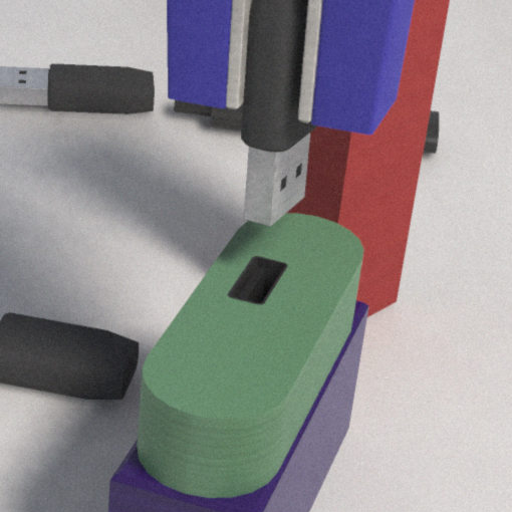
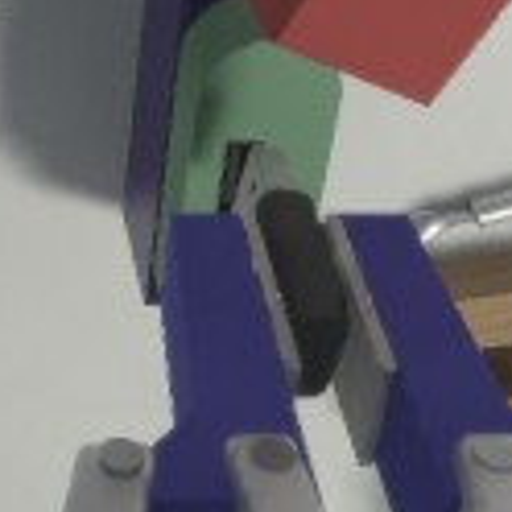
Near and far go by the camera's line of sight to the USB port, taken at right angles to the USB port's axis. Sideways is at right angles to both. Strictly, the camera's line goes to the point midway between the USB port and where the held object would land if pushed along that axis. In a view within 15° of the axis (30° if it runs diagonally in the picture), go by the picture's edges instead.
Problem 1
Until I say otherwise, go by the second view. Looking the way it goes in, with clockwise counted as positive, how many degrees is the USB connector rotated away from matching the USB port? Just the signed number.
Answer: +8
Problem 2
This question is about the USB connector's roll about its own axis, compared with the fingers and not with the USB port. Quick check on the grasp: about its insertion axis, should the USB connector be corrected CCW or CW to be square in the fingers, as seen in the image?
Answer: CCW
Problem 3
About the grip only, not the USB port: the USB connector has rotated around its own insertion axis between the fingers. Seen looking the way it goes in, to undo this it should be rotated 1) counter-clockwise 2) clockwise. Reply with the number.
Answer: 1
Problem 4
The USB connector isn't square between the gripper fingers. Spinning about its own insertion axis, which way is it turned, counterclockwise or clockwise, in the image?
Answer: clockwise
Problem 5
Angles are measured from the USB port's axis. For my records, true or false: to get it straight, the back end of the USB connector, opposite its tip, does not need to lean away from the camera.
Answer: False
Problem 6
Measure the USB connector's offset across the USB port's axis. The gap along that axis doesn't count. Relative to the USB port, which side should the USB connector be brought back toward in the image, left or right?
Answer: Left
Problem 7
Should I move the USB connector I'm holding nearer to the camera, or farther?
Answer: I should move it farther.
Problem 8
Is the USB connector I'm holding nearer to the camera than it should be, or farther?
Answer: It's nearer than it should be.
